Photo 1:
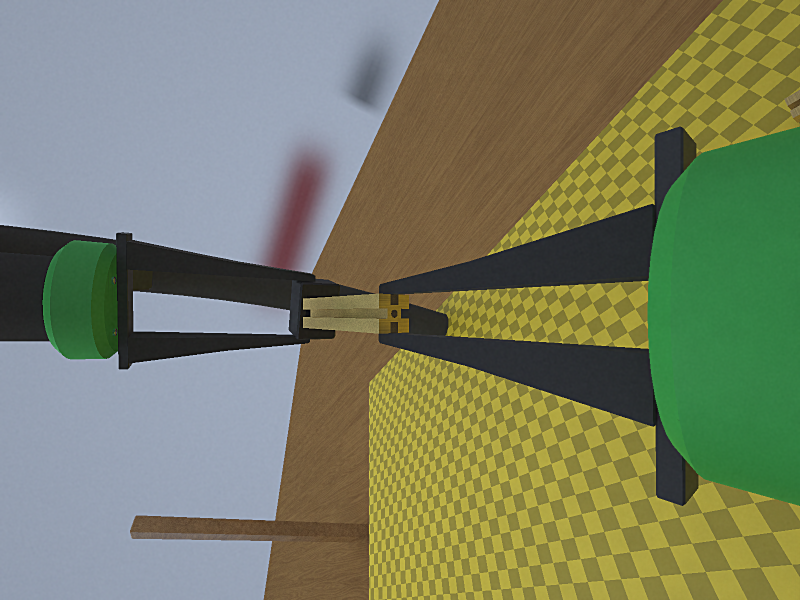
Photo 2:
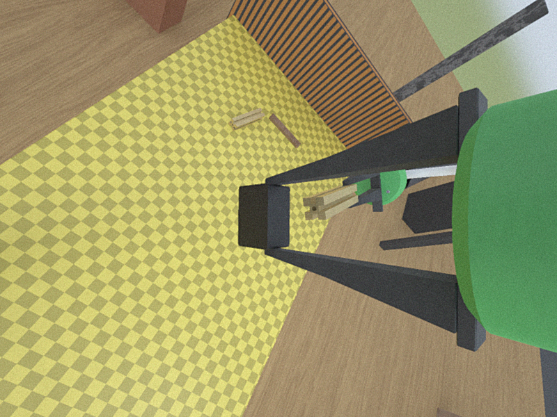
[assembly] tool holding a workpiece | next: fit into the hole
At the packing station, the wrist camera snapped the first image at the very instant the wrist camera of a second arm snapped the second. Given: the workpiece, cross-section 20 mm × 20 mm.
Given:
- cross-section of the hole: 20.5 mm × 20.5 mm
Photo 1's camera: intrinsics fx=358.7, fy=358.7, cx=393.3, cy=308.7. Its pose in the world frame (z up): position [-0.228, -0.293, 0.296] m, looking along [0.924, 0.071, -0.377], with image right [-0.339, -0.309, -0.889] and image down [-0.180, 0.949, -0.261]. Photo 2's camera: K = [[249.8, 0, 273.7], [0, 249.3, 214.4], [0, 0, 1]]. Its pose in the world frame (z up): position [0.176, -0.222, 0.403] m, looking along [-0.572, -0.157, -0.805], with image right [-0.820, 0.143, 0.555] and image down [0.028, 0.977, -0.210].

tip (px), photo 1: (316, 313)
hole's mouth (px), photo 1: (318, 308)
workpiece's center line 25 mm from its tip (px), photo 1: (334, 313)
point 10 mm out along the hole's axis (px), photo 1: (322, 311)
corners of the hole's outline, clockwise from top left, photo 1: (307, 295), (331, 296), (329, 320), (305, 320)
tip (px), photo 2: (314, 208)
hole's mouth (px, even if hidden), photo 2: (275, 212)
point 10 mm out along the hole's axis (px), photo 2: (284, 212)
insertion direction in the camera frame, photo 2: [-0.70, -0.01, -0.72]
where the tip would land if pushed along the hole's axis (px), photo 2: (288, 207)
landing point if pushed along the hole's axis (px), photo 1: (302, 303)
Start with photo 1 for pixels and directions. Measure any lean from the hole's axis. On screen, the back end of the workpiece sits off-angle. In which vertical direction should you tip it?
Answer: Down
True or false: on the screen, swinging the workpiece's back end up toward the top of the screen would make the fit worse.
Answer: True
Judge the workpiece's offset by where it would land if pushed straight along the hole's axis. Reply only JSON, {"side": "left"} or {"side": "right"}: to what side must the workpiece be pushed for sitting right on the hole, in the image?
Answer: {"side": "right"}
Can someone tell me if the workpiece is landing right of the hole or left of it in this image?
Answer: It's landing left of it.
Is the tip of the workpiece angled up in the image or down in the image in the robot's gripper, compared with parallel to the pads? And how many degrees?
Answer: 0°
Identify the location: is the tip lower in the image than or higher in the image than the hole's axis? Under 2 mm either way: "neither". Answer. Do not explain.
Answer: higher
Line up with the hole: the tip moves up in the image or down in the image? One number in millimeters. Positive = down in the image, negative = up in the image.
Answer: 6.0
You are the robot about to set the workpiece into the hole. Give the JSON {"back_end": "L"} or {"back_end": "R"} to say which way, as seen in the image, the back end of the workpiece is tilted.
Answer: {"back_end": "R"}
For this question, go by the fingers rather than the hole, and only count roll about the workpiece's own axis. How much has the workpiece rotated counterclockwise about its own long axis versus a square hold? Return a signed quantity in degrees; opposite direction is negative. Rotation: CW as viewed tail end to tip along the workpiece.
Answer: 0
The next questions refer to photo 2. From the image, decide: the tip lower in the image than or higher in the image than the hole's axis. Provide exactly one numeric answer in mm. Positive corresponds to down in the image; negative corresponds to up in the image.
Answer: -4.5
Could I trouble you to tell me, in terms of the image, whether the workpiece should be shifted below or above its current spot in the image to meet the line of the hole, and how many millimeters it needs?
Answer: Below, 4.5 mm
